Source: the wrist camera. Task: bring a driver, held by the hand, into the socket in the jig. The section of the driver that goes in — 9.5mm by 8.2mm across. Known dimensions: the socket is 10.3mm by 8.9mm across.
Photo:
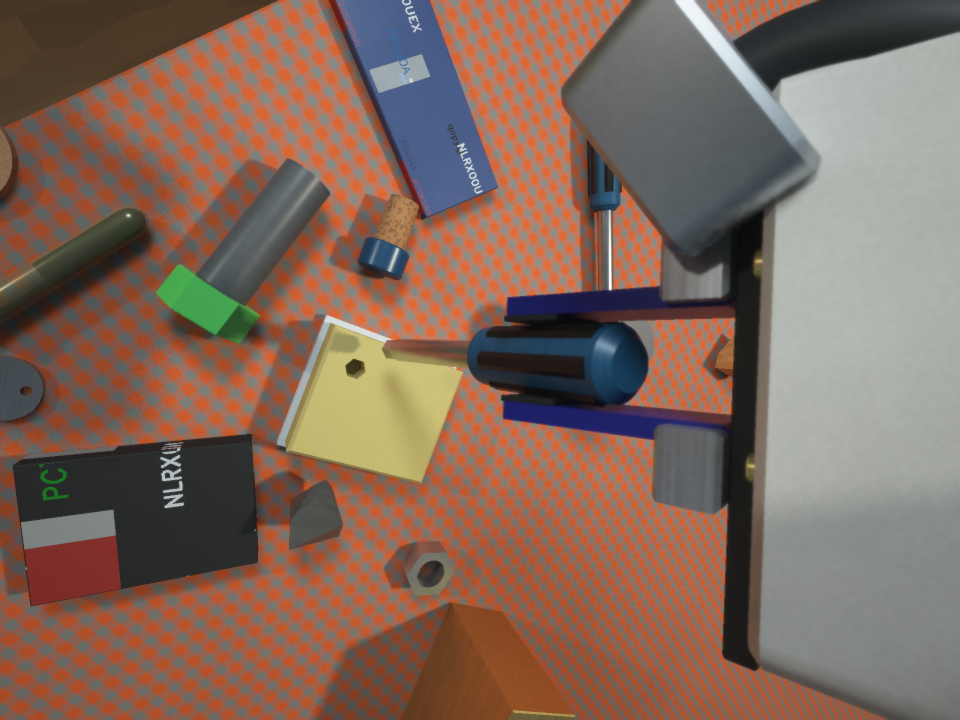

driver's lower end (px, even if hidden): (391, 349)
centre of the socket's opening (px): (355, 368)
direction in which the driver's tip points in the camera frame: [-0.55, -0.05, 0.83]
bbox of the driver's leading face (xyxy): [382, 341, 399, 357]
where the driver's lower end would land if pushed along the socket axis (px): (381, 344)
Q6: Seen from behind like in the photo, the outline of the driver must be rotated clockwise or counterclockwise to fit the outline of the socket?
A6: clockwise
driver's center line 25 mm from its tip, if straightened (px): (405, 356)
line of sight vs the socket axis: 13 degrees
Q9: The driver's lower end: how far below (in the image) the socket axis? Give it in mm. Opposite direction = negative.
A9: -11.1
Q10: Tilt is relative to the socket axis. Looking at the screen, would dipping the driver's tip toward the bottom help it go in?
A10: No
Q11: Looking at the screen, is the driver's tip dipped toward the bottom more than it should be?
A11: Yes
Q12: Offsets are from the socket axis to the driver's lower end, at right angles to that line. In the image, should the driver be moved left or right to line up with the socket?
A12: Left
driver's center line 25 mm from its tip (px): (415, 350)
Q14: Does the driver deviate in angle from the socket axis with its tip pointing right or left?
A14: left
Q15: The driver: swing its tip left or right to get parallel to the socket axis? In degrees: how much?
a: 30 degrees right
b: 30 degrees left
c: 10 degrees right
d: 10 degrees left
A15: c
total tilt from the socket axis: 11 degrees
